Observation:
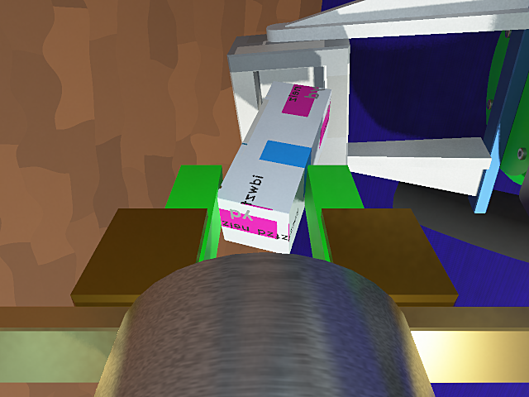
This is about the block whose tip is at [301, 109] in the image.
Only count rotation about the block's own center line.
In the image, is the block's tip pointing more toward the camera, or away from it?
Away

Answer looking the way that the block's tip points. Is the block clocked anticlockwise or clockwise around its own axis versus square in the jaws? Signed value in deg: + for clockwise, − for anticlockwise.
-3
